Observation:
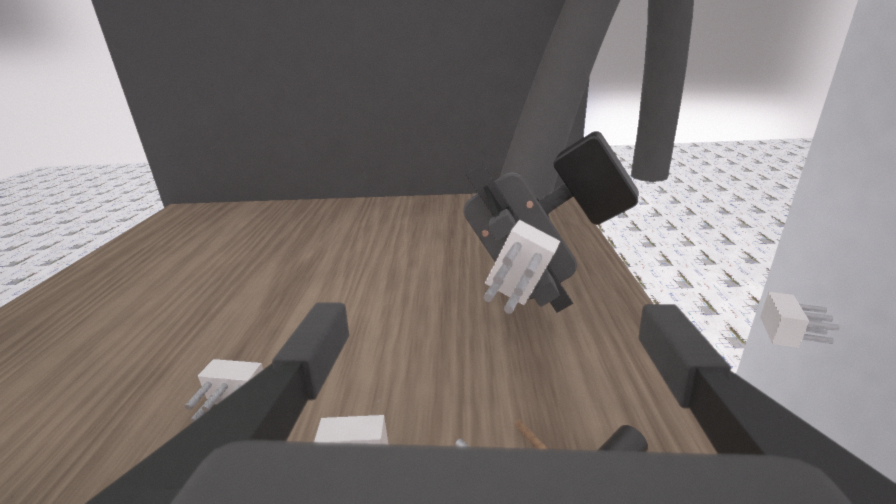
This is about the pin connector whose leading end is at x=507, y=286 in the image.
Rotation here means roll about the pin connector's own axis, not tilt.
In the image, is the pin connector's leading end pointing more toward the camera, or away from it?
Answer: Toward
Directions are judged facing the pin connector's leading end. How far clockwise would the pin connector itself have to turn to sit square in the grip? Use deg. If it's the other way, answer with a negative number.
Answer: +30.8
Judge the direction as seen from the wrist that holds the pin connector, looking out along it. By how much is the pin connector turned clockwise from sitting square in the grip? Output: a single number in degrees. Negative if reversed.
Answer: +30.8
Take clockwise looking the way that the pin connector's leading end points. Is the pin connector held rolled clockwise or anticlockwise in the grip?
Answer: Clockwise
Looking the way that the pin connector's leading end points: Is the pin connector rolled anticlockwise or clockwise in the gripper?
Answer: Clockwise
